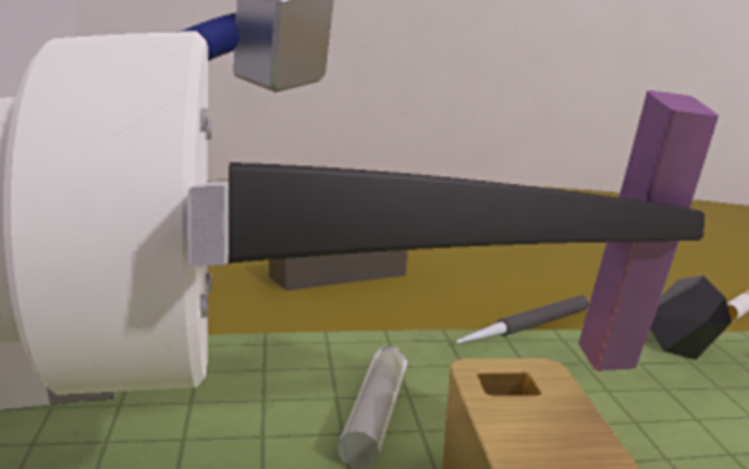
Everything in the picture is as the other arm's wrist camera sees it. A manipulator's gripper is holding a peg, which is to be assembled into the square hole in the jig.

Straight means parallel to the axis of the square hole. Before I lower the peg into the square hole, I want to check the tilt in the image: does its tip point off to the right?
No
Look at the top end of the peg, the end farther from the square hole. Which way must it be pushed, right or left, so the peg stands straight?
Left
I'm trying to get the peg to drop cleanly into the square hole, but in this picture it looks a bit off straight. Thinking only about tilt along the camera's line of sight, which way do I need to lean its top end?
Away from the camera
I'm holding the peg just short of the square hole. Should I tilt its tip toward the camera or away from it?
Toward the camera.
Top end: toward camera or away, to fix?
away
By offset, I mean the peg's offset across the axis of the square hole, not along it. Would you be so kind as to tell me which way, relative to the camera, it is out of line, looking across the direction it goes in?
Away from the camera
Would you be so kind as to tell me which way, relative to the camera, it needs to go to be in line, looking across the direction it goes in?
Toward the camera
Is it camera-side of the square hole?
No.
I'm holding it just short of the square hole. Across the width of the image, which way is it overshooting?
To the right.
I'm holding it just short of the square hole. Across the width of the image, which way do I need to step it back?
To the left.
